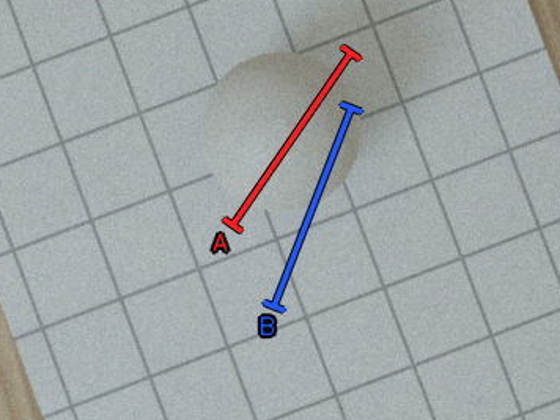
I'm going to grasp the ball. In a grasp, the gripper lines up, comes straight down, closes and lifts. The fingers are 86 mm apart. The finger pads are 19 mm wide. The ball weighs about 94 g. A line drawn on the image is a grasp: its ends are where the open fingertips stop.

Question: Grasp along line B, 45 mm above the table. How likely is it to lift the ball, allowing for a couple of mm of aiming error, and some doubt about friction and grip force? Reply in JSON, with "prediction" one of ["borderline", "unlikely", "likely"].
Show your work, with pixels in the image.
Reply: Open fingertips: [274, 306] and [351, 108]
Way in: a finger hits the ball at [331, 96].
Answer: {"prediction": "unlikely"}
